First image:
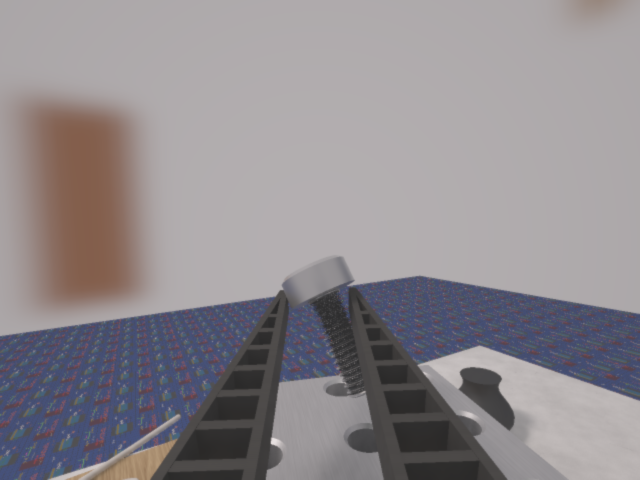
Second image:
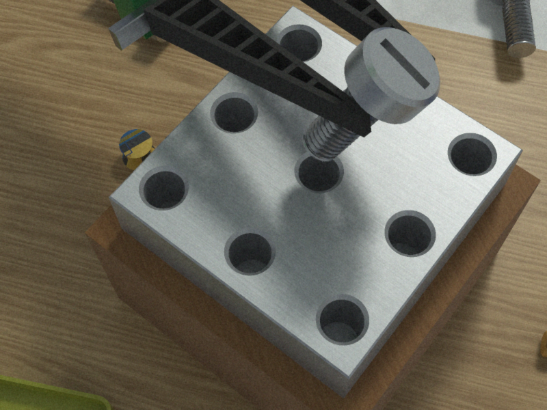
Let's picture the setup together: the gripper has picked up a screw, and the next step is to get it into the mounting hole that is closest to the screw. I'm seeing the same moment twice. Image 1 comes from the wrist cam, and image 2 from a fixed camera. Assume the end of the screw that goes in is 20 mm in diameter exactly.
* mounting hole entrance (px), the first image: (367, 436)
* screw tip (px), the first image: (366, 389)
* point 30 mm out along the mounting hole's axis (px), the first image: (365, 381)
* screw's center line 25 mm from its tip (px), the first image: (345, 343)
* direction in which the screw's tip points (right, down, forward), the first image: [0.41, 0.88, -0.22]
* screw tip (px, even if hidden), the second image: (319, 144)
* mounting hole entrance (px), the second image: (319, 170)
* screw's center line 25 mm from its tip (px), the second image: (347, 117)
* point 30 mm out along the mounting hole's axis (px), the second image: (321, 141)
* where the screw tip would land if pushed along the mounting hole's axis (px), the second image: (317, 169)
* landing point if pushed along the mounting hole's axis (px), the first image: (367, 438)

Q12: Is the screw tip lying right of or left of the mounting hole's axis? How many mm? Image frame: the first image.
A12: 0.2 mm right

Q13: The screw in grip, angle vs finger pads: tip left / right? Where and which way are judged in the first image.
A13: right

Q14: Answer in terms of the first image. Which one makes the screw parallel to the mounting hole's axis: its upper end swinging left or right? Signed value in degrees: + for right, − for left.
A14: +24

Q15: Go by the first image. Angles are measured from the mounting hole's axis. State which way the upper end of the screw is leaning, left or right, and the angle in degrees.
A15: Left, 24 degrees

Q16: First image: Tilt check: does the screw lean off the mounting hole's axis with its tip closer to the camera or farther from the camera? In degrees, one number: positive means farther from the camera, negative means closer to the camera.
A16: -14

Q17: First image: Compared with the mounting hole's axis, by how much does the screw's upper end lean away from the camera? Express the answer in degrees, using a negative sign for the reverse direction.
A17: +14
